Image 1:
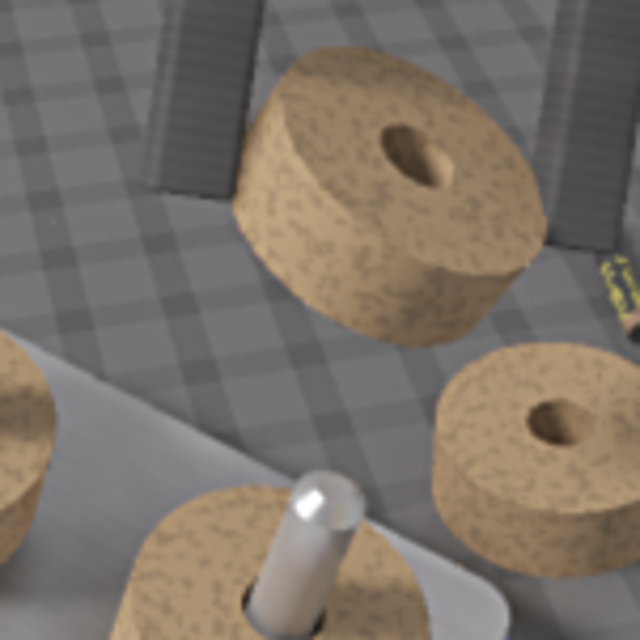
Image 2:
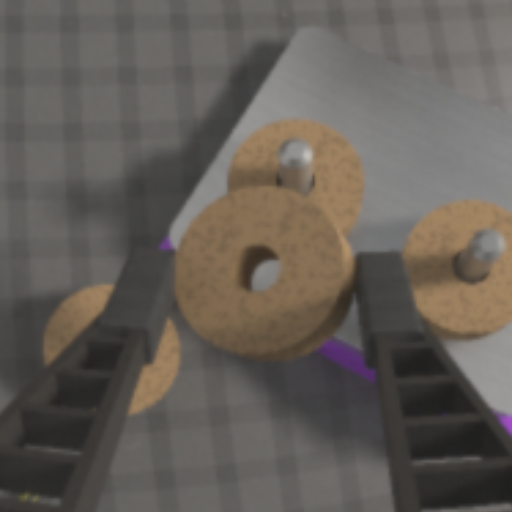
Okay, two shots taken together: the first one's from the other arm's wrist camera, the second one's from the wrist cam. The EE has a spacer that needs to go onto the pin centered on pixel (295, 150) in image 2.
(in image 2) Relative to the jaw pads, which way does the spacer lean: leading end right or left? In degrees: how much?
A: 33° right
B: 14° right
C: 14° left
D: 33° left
B
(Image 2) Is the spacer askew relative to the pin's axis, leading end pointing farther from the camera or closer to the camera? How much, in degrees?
Closer, 1°
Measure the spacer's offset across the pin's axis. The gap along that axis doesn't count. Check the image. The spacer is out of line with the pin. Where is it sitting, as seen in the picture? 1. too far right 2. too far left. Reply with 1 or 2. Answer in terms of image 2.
2
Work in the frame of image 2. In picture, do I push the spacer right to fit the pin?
Yes
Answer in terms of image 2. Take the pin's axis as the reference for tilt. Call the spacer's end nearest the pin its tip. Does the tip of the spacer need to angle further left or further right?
Further left
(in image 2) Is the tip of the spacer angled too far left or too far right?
Too far right
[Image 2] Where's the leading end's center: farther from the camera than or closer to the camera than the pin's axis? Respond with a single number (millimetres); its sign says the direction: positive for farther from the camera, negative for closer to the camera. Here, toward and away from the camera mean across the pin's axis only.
-32.8
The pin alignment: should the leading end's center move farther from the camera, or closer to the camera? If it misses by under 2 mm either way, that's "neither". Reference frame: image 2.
Farther
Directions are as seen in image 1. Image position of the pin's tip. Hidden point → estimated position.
[334, 489]
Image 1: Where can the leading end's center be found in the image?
[360, 230]
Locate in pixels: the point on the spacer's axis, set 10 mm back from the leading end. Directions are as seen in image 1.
[403, 173]
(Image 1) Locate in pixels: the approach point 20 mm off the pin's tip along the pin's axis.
[387, 365]
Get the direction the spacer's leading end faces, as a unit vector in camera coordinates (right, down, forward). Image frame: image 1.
[-0.52, 0.66, 0.55]
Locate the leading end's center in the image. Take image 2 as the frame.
[274, 281]
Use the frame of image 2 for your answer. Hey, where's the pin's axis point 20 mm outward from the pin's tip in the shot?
[294, 116]
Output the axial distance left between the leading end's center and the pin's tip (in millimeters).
7.2 mm
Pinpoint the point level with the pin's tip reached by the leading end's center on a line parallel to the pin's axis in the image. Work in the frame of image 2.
[275, 288]
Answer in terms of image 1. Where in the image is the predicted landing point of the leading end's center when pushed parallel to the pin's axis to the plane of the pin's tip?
[343, 272]
